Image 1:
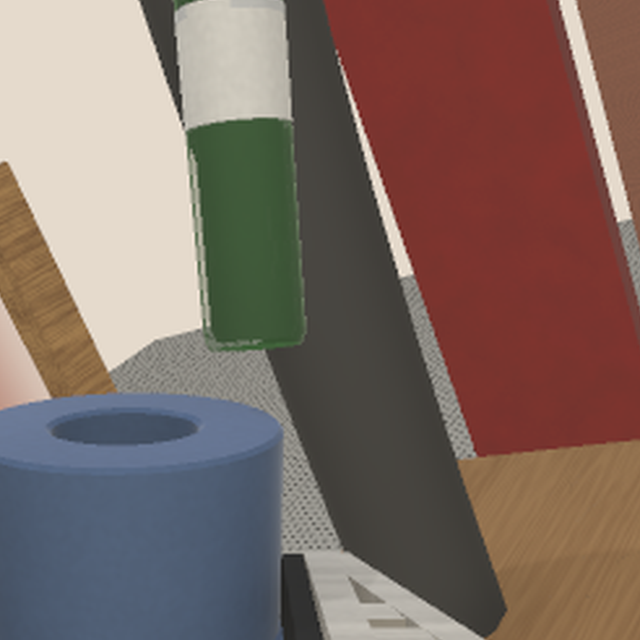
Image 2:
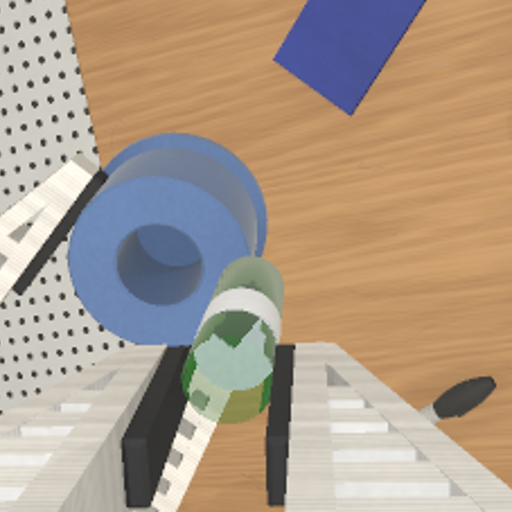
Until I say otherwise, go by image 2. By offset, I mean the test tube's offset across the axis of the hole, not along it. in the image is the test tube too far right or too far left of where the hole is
too far right
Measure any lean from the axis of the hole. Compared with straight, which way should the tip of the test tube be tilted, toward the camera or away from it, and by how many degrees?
Toward the camera, 7°
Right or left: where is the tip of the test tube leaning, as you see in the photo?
right
